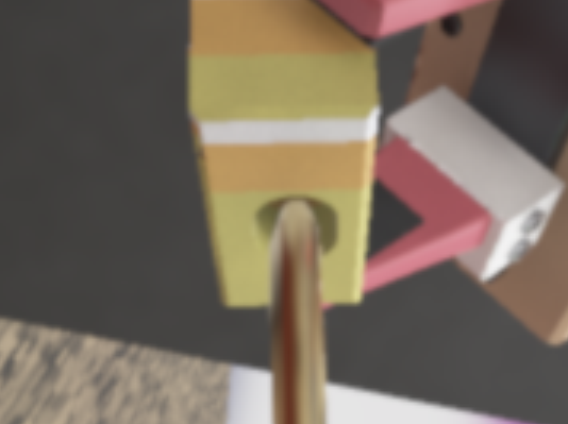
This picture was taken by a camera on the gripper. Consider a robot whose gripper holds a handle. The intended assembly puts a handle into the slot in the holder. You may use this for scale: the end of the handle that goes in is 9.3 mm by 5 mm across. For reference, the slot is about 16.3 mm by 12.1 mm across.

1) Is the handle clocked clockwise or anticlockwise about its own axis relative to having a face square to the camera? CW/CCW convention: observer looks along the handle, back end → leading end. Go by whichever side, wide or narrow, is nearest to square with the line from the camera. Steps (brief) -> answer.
Across its leading end, its midline runs from (281, 211) to (304, 215)
Square to the camera, that would run from (281, 214) to (304, 213)
So it's rolled about 18° clockwise
Answer: clockwise

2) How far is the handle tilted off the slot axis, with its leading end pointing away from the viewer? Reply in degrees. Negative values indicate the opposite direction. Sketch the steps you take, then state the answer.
If it were straight, the handle would be seen about 55° from end-on
It's seen about 53° from end-on
Its back end leans 55 - 53 = 2° toward the viewer, so its leading end points away from the viewer
Answer: 2

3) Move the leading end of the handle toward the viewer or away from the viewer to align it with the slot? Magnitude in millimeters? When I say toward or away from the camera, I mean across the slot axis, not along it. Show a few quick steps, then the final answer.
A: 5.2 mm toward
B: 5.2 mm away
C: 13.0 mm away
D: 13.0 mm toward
Leading end at (292, 213), slot at (296, 230)
Gap along the axis ≈ 6.3 mm
Pushed straight in, it lands at (291, 173)
Its miss has a component of 57.0 px toward the viewer
Scale that way ≈ 4.39 px/mm
Offset = 57.0 / 4.39 = 13.0 mm
Answer: C

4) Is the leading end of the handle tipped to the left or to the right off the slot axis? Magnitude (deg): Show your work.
Leading end at (292, 213)
20 mm back along its center line: (297, 351)
If it were straight, that would be at (296, 353)
The difference has a component of 0.3 px to the right
At about 8.39 px/mm, that's 0.3 / 8.39 = 0.0 mm
Its back end leans asin(0.0 / 20) = 0° that way
Answer: 0°

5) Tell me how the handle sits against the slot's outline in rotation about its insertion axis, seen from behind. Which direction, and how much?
Clockwise, 18 degrees

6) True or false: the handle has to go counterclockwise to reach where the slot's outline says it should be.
True.

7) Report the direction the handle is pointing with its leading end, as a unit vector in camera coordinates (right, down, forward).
[-0.04, -0.91, 0.42]
